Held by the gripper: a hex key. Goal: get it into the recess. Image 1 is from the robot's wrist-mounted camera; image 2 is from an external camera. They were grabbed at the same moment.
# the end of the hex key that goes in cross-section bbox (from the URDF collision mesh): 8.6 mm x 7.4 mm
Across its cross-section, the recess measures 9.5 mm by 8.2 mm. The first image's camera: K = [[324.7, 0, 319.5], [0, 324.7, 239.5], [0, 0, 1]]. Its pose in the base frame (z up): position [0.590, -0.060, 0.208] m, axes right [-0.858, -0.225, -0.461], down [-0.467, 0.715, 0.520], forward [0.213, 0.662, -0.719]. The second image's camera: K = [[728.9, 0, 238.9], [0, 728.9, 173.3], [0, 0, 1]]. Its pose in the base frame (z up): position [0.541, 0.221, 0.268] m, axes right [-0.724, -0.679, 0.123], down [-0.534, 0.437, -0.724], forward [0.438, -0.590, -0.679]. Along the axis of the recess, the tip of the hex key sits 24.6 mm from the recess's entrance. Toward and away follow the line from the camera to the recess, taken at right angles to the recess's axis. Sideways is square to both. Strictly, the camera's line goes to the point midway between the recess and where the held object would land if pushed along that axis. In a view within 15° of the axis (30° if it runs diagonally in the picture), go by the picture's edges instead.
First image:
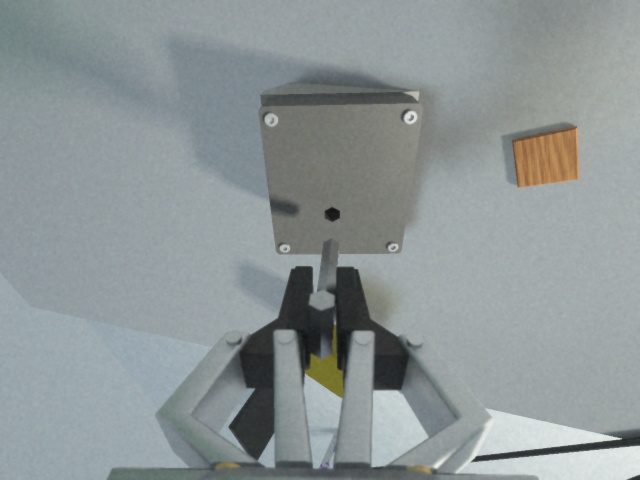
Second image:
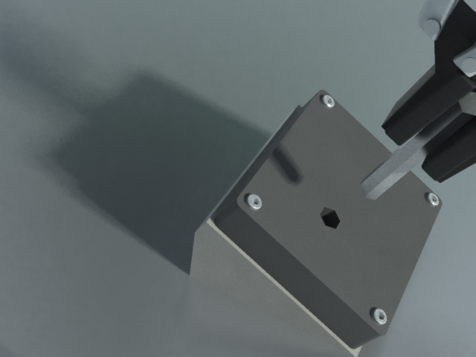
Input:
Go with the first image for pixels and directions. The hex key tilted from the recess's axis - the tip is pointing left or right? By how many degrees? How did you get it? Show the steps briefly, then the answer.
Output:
Tip at (331, 245)
50 mm back along its center line: (323, 328)
If it were straight, that would be at (333, 329)
The difference has a component of 10.0 px left
At about 2.86 px/mm, that's 10.0 / 2.86 = 3.5 mm
Its tail end leans asin(3.5 / 50) = 4° that way, so its tip points right
Answer: right, 4°
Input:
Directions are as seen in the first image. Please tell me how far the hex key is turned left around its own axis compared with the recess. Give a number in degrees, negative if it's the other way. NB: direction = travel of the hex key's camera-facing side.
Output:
-1
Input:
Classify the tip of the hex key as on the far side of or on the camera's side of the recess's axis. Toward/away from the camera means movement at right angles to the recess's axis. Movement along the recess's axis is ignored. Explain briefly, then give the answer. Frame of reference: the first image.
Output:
The first image: tip at (331, 245), recess at (332, 214)
The second image: tip at (367, 190), recess at (330, 217)
Let g be the gap along the axis, d the offset away from the first image's camera, and s the offset to the right in the first image
s ≈ -0.8 mm
In the first image it looks 14.6 mm out along the axis: 0.51 g + 0.86 d = 14.6
In the second image it looks 16.3 mm out along the axis: 0.73 g - 0.65 d + 0.2 s = 16.3
Solving: g = 24.6 mm, d = 2.4 mm
Answer: far side
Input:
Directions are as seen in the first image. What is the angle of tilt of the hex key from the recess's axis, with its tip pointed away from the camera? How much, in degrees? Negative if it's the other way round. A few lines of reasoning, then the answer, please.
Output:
Tip at (331, 245)
50 mm back along its center line: (323, 328)
If it were straight, that would be at (333, 329)
The difference has a component of 0.7 px towards the camera
At about 1.88 px/mm, that's 0.7 / 1.88 = 0.4 mm
Its tail end leans asin(0.4 / 50) = 0° that way
Answer: 0
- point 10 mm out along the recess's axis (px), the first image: (332, 224)
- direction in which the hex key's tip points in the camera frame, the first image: [0.09, -0.57, 0.82]
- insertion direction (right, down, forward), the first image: [0.02, -0.58, 0.82]
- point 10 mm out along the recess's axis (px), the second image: (346, 206)
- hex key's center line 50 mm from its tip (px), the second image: (464, 106)
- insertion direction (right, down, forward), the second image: [-0.51, 0.47, 0.72]
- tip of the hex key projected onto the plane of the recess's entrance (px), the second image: (326, 220)
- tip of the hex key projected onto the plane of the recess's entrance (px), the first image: (330, 218)
